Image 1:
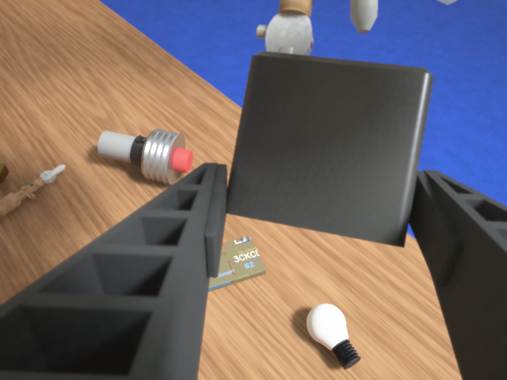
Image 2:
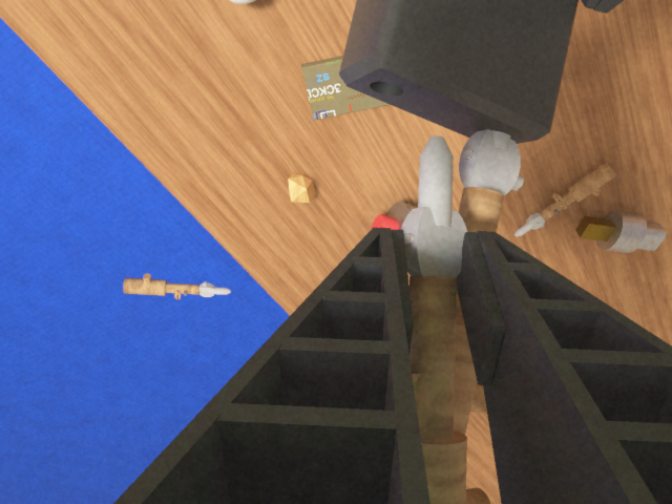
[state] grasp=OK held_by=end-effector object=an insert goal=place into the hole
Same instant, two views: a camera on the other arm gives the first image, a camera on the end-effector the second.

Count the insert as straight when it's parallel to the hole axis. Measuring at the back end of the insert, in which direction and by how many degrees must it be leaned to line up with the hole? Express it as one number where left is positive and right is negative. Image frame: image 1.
-9.3°
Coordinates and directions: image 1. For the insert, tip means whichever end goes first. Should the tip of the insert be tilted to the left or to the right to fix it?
The tip should be tilted to the left.
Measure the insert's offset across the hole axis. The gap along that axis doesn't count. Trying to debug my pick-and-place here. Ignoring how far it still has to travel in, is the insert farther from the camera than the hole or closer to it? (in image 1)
Closer
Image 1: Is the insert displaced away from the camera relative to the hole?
No
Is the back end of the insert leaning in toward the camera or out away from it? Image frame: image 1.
toward
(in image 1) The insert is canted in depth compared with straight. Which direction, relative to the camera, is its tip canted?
Away from the camera
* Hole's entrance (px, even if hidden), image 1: (395, 75)
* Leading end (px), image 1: (363, 31)
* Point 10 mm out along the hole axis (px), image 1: (403, 32)
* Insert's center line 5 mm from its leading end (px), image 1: (364, 8)
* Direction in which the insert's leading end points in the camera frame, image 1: [0.00, 1.00, 0.03]
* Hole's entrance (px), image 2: (386, 89)
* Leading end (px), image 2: (436, 137)
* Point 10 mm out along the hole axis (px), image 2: (373, 143)
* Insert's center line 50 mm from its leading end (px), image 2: (428, 435)
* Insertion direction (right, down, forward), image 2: [0.23, -0.97, 0.06]
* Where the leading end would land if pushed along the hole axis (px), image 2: (445, 99)
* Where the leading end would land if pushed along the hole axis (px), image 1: (358, 62)
